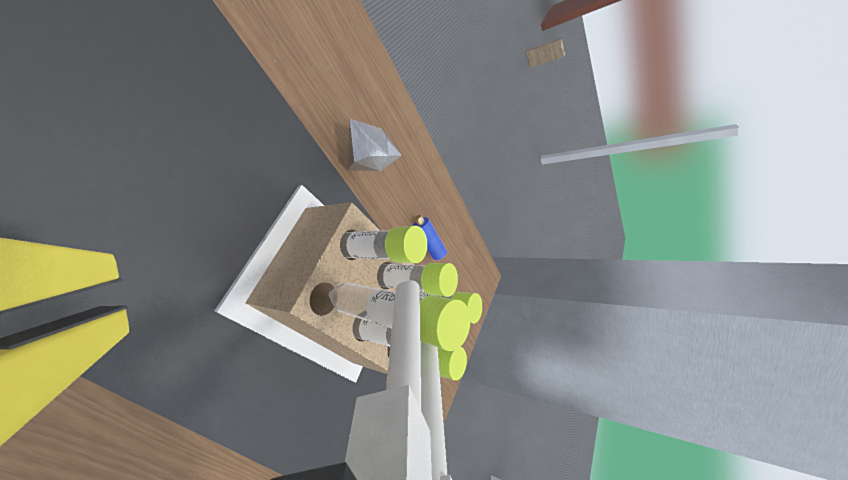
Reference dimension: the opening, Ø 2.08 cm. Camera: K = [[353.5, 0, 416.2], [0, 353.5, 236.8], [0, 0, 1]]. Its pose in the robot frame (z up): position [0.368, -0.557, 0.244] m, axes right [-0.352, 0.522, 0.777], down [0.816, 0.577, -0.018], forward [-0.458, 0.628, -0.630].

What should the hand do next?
Tilt the held tube's back end 4° toward the top of the picture and 7° away from the viewer, pivoting on its tip. Move the held tube 3.6 mm toward the bottom of the picture and 3.1 mm toward the viewer. Then slide it straight in.
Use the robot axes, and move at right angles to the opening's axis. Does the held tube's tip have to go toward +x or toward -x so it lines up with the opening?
+x
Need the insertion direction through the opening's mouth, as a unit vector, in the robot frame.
[0.00, 0.00, -1.00]
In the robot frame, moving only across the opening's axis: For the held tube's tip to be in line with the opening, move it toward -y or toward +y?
-y
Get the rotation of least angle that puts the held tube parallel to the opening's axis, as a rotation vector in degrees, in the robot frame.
[-5, -6, 0]
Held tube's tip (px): (331,294)
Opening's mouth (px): (323,298)
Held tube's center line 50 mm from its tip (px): (380,306)
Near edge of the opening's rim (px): (309,297)
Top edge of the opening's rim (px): (326,282)
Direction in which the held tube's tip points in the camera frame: [-0.69, -0.01, 0.72]
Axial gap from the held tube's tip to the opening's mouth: 2.9 mm
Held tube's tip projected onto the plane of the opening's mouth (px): (328,293)
